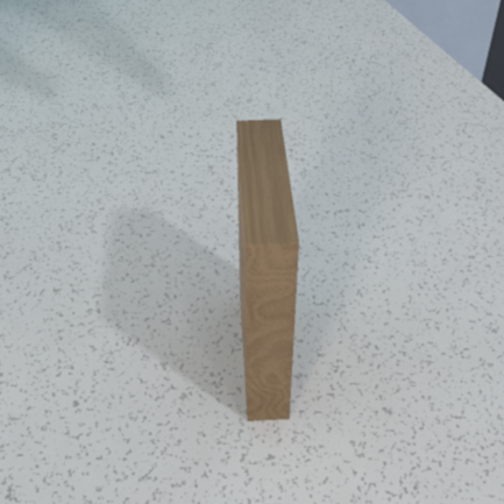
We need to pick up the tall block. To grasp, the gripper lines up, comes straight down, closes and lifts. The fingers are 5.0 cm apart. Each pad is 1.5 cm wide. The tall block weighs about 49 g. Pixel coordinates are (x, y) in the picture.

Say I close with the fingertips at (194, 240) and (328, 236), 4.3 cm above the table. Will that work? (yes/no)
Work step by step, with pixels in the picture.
Way in: clear.
The fingers overlap it by 4.6 cm from their tips.
Width at the pads: 1.5 cm
Once gripped, the pads press on it head-on.
Weight: about 49 g
Center of mass: (263, 274), 2.0 cm horizontally from the middle of where it's gripped
The pads can hold that.
Answer: yes
